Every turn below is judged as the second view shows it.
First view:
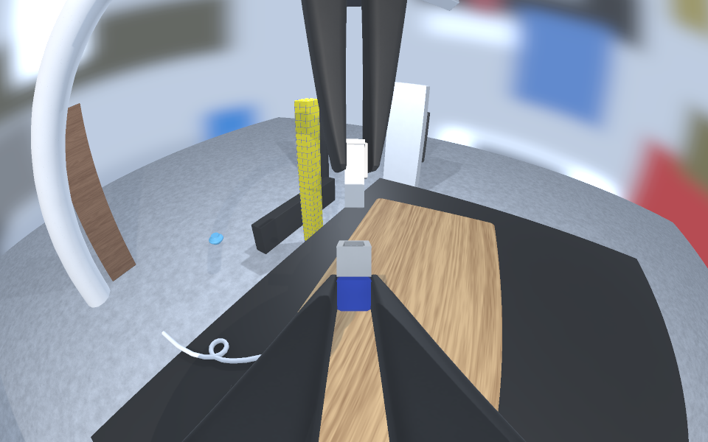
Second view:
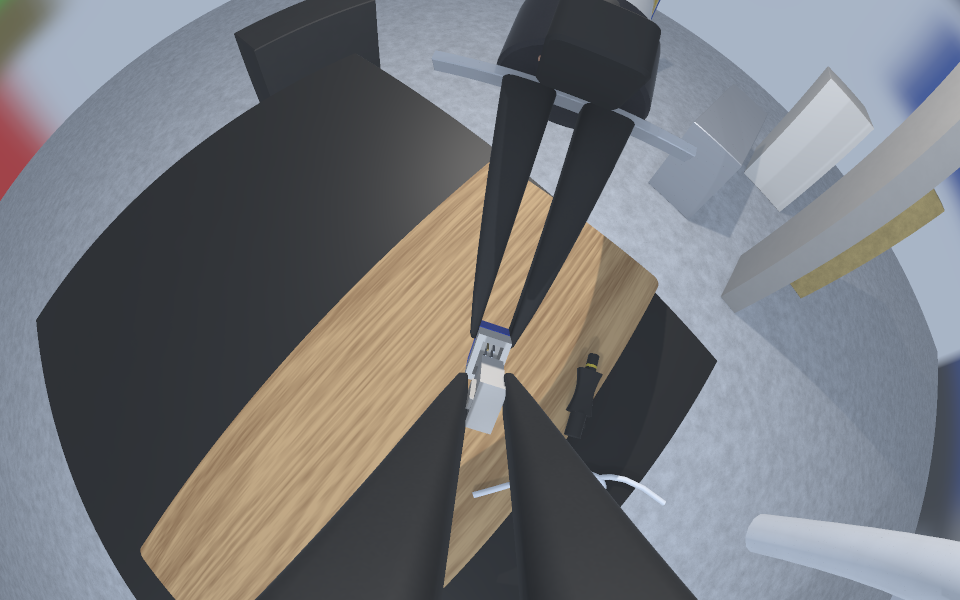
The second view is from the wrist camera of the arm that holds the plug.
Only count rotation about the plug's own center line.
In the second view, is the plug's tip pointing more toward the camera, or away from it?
away
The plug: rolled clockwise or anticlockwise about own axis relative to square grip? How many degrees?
clockwise, 18°
